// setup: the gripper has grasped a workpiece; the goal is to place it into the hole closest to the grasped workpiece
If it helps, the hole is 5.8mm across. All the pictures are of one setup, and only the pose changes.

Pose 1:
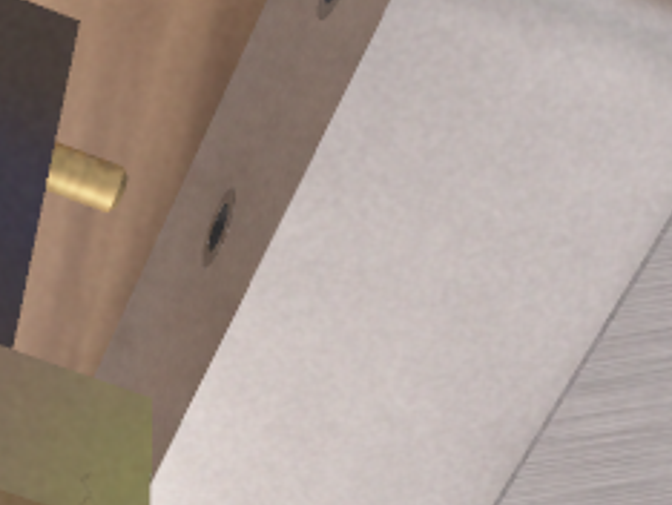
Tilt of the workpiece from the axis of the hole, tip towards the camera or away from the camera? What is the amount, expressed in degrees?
0 deg
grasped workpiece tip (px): (121, 191)

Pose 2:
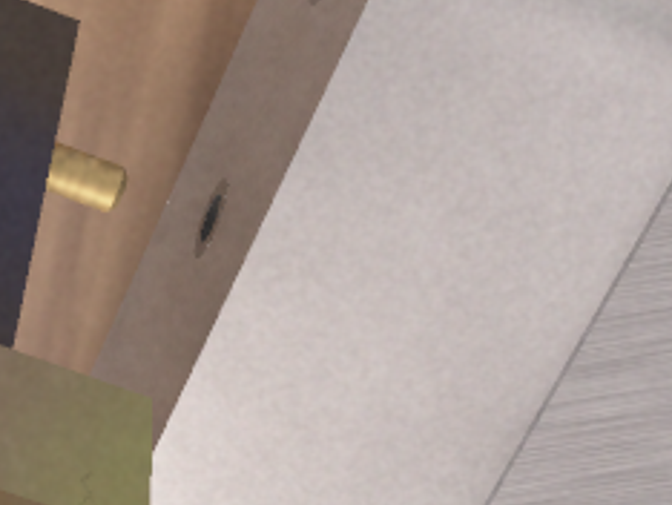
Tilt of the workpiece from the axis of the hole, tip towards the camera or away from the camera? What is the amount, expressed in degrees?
away, 1 deg
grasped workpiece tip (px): (121, 191)

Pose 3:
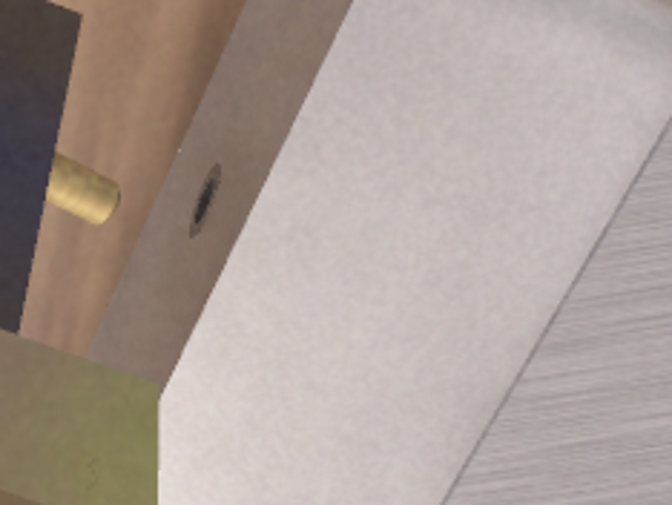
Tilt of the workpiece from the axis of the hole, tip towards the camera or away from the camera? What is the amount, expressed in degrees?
away, 15 deg
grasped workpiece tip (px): (111, 206)
